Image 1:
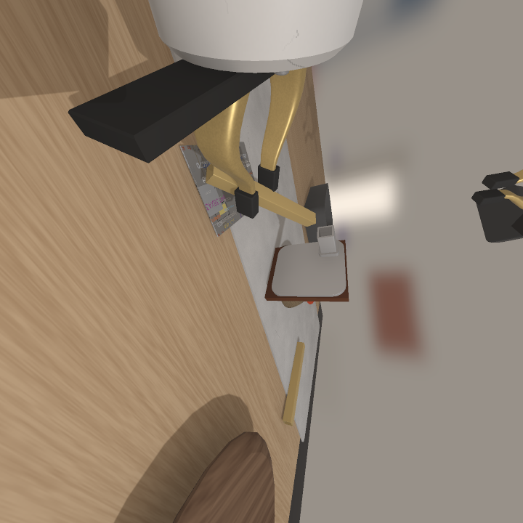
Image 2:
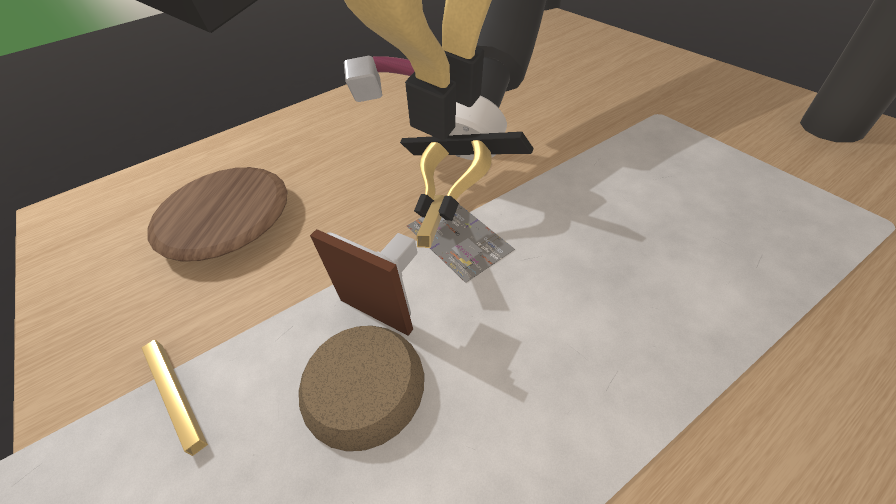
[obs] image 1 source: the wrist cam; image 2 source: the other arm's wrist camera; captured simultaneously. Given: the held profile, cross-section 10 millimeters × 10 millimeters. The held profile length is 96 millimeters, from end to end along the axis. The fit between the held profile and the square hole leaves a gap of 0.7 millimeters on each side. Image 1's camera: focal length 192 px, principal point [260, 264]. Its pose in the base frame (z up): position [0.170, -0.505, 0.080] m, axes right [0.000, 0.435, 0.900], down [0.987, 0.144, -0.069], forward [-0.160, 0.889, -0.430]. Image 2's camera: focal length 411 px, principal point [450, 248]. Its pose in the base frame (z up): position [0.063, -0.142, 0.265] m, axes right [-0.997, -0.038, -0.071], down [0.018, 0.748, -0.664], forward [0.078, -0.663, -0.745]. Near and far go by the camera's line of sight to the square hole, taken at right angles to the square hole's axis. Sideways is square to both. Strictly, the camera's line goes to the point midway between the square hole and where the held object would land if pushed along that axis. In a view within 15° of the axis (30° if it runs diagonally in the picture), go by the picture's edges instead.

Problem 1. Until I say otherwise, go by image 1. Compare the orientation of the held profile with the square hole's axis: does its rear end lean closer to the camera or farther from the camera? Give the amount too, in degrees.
21° closer
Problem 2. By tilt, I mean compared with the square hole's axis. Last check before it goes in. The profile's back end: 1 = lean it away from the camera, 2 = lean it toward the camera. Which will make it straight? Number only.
1
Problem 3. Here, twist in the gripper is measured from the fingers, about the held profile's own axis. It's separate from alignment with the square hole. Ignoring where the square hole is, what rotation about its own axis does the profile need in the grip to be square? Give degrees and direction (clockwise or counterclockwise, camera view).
9° clockwise
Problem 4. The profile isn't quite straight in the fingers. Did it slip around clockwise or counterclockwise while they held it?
It slipped around counterclockwise, 9 degrees.
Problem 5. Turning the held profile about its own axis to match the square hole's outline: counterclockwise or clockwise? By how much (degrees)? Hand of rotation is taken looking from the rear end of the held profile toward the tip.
5° counterclockwise
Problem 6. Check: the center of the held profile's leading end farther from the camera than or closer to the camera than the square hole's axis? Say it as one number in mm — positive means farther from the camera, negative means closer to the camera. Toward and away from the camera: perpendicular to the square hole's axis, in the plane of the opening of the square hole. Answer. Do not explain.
+4.2
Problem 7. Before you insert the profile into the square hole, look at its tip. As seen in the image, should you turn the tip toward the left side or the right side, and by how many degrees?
The left side, 28 degrees
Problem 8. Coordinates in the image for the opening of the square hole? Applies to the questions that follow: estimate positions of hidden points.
[325, 231]
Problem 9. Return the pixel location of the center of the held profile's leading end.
[310, 220]
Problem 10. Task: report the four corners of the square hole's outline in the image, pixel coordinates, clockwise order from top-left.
[319, 228], [332, 226], [332, 235], [318, 236]
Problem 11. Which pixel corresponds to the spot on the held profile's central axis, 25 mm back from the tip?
[292, 211]
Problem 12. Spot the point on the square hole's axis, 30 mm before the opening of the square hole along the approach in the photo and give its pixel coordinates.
[320, 204]
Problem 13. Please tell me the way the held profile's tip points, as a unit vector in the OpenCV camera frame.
[0.76, 0.14, 0.63]
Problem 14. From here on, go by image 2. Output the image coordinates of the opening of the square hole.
[407, 243]
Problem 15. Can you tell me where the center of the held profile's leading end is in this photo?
[423, 241]
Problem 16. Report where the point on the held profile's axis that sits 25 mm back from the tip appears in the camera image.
[428, 228]
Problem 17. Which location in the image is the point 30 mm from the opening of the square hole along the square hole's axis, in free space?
[431, 215]
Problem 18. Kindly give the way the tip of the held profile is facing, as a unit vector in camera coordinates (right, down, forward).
[-0.11, 0.41, -0.91]
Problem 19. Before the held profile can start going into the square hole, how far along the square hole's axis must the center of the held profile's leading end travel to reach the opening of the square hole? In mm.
14.0 mm
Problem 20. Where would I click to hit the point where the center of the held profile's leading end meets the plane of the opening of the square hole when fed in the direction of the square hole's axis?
[412, 254]
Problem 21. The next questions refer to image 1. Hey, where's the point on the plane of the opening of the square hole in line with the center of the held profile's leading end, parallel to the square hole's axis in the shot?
[313, 231]
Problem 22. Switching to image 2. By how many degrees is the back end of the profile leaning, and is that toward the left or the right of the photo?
7°, toward the left.
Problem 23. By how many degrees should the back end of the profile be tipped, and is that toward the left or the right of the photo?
7°, toward the right.
